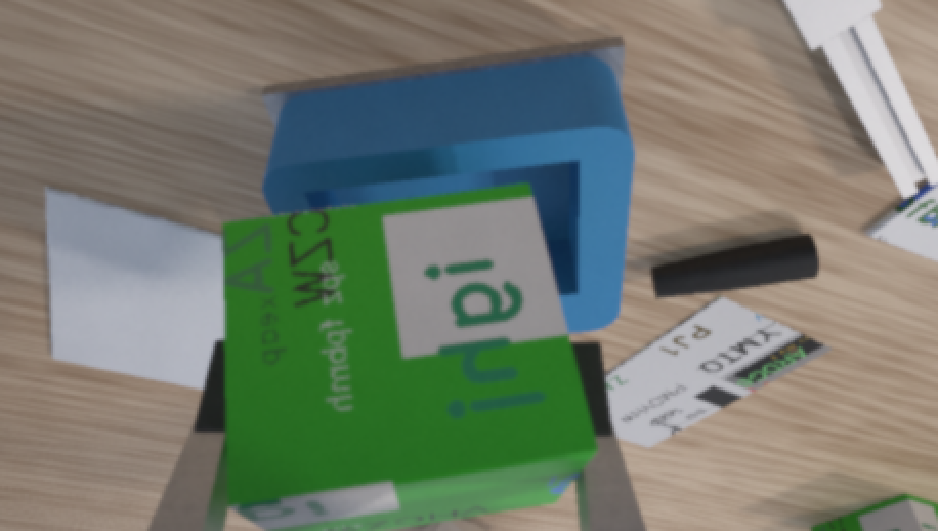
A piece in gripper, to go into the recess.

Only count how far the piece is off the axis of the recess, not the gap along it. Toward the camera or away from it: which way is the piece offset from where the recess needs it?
Toward
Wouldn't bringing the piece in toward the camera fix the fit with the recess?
No
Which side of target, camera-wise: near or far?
Near.
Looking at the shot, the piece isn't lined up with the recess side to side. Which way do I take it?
Right
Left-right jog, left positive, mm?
-14.0 mm
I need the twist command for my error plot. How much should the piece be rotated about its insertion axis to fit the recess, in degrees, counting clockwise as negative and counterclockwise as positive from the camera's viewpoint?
7.8°
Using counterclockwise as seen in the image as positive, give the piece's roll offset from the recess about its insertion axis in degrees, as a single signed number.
-7.8
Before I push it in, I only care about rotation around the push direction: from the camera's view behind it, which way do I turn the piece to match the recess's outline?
Counterclockwise
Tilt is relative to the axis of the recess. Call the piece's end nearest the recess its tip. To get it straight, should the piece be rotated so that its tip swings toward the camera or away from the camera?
Away from the camera
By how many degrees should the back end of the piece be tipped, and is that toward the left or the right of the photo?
9.5°, toward the left.
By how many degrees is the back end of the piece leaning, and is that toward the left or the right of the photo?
9.5°, toward the right.
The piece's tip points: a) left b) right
a
